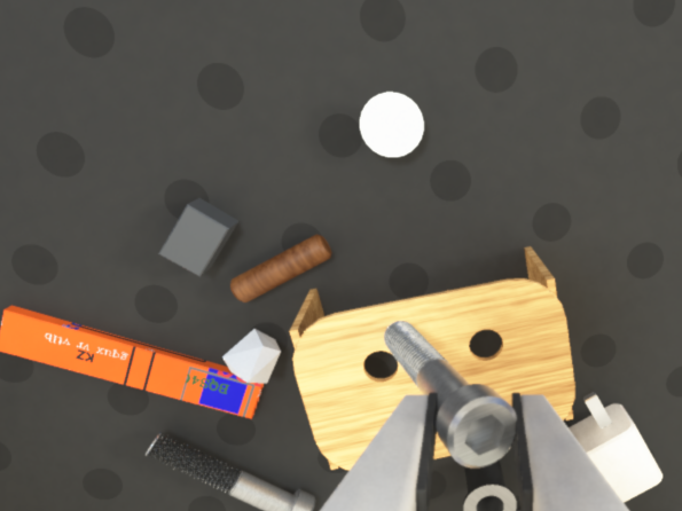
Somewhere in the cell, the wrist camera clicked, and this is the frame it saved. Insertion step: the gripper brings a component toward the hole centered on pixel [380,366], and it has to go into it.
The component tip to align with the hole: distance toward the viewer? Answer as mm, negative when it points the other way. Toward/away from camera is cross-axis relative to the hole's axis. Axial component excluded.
-15.5

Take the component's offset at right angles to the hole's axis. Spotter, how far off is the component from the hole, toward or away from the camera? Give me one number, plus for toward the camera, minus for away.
+15.5 mm

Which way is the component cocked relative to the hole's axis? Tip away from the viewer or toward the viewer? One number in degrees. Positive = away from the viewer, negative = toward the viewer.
7

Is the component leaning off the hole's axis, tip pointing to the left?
yes

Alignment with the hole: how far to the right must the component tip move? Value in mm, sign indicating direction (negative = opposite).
-5.8
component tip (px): (399, 335)
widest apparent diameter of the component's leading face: 32 px
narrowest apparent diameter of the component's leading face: 29 px
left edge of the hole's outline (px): (363, 365)
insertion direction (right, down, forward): [-0.10, -0.30, 0.95]
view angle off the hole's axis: 27°
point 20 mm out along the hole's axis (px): (377, 393)
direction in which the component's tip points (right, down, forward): [-0.38, -0.20, 0.90]
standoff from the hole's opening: 5.1 mm
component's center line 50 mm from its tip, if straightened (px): (395, 408)
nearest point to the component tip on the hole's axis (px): (380, 372)
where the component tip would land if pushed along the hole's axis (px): (399, 329)
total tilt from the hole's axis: 17°
